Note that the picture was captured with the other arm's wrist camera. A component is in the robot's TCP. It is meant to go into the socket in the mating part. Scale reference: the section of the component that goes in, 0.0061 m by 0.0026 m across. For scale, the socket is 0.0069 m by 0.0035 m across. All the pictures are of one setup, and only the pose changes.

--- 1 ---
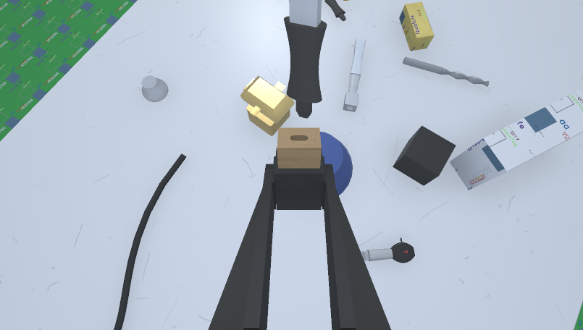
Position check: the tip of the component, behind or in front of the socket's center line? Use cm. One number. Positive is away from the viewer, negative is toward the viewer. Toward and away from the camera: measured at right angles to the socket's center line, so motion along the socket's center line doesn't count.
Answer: -0.07

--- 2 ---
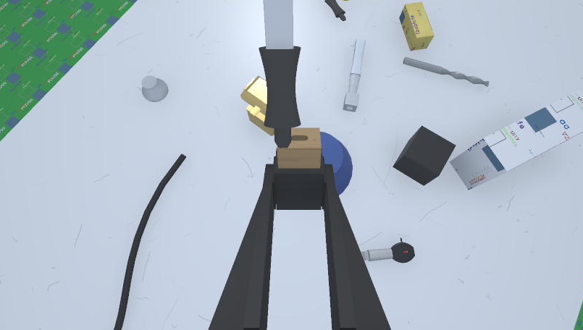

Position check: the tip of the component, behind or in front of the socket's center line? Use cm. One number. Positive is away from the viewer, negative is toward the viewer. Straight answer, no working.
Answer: -0.86

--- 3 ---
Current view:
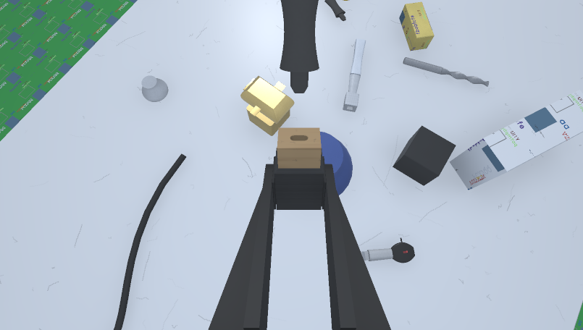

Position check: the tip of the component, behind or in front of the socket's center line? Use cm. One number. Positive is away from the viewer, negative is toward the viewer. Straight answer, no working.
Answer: 0.00
